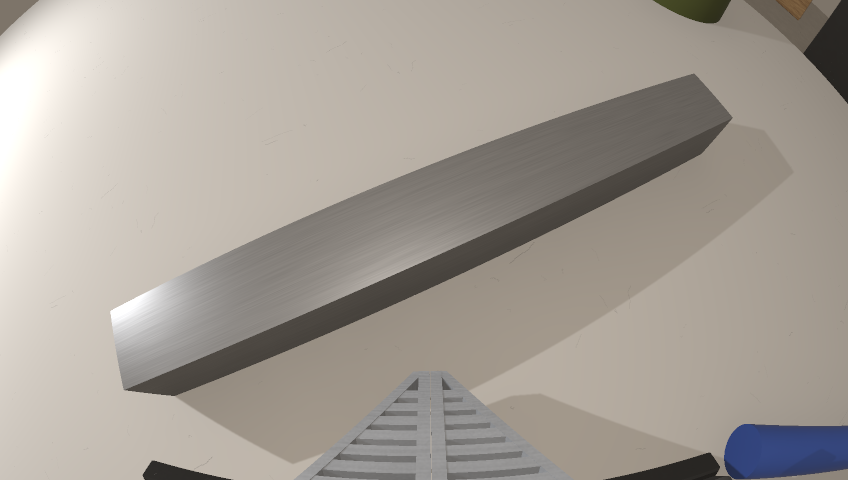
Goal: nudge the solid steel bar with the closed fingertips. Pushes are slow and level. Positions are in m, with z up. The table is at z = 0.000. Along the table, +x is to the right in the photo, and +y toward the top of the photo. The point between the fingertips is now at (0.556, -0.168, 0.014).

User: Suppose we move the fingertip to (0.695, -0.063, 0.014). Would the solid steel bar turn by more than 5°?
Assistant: No

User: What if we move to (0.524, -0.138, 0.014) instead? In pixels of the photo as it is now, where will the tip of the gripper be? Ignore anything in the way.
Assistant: (333, 290)
